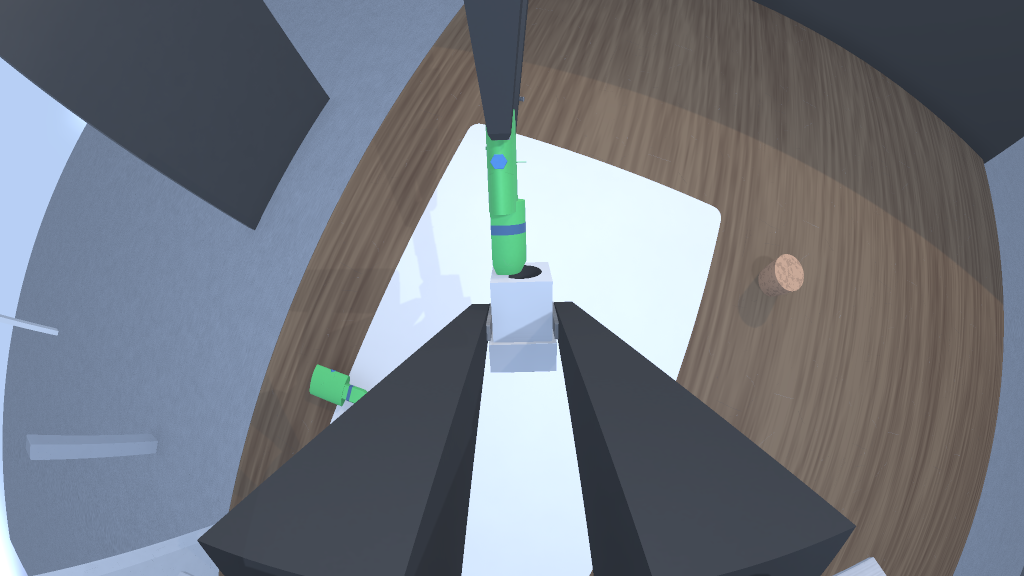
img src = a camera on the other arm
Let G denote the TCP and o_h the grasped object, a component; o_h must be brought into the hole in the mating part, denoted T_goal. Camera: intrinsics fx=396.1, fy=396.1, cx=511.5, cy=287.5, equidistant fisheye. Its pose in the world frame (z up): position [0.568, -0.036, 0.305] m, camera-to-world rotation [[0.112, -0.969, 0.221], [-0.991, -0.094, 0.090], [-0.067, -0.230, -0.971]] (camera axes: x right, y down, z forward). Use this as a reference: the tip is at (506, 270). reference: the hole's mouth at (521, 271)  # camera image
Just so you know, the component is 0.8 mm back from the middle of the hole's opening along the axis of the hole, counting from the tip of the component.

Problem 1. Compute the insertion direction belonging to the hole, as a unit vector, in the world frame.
[-0.81, -0.09, -0.57]
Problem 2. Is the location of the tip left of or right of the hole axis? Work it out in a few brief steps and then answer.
Tip at (506, 270), hole at (521, 271)
Gap along the axis ≈ 0.8 mm
Pushed straight in, it lands at (506, 273)
Its miss has a component of 14.7 px left
Scale that way ≈ 2.96 px/mm
Offset = 14.7 / 2.96 = 5.0 mm
Final answer: Left
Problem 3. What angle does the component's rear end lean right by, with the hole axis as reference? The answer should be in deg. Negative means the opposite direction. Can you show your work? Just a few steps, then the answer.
Tip at (506, 270)
30 mm back along its center line: (502, 181)
If it were straight, that would be at (502, 181)
The difference has a component of 0.0 px left
At about 3.14 px/mm, that's 0.0 / 3.14 = 0.0 mm
Its rear end leans asin(0.0 / 30) = 0° that way
Final answer: 0
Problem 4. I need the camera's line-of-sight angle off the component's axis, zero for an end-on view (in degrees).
74
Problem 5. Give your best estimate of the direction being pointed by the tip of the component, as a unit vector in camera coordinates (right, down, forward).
[0.03, 0.95, 0.31]
